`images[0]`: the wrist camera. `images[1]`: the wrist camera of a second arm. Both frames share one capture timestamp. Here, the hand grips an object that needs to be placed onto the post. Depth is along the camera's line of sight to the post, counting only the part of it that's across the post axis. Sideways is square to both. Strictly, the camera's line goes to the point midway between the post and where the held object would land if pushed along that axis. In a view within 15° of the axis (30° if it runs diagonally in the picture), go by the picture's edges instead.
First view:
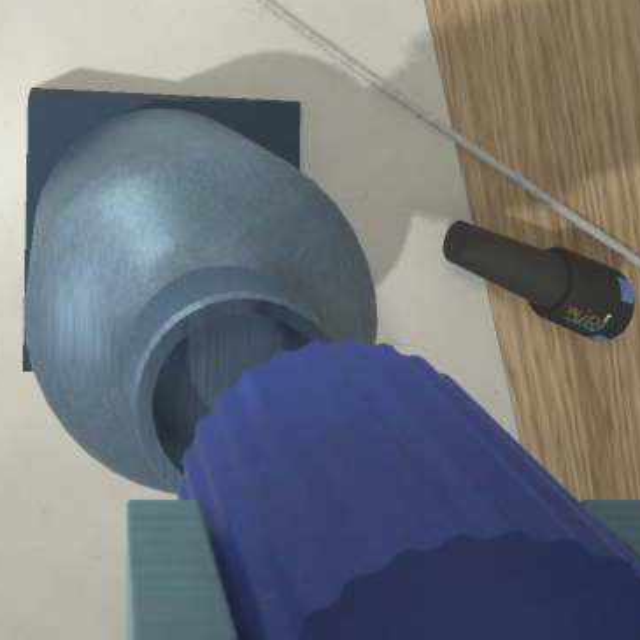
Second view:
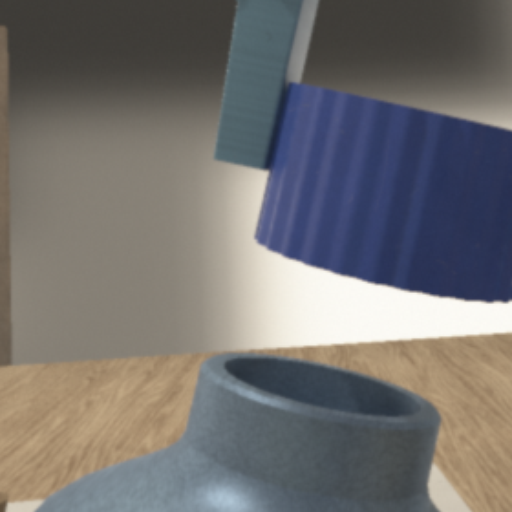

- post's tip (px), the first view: (244, 406)
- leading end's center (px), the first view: (339, 495)
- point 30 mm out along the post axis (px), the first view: (327, 576)
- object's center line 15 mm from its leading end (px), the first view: (408, 619)
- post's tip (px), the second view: (322, 385)
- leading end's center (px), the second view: (386, 265)
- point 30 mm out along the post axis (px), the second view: (362, 206)
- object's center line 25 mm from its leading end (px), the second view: (418, 121)
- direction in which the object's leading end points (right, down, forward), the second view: [-0.22, 0.98, -0.04]
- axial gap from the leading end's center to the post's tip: 21.2 mm
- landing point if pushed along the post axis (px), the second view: (359, 390)
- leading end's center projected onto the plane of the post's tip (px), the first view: (278, 393)
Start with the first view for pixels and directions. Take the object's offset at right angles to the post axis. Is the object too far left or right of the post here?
right
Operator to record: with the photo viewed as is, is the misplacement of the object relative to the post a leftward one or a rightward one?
Rightward
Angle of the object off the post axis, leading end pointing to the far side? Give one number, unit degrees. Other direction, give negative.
-3
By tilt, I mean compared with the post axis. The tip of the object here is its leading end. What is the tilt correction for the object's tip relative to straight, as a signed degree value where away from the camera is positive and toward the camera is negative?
+3°
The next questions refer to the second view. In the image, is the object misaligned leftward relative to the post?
No
